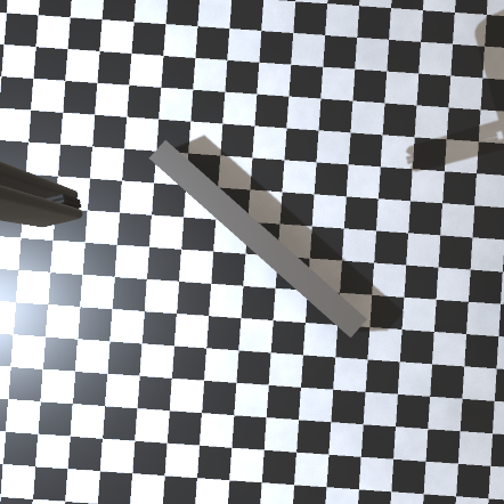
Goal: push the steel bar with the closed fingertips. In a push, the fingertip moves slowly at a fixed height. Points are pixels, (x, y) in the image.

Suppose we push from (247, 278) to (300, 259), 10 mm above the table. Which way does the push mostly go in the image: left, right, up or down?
right

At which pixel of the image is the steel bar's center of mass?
(257, 239)

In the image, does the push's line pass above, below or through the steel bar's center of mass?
Below it

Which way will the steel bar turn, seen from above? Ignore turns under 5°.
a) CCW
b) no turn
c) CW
a
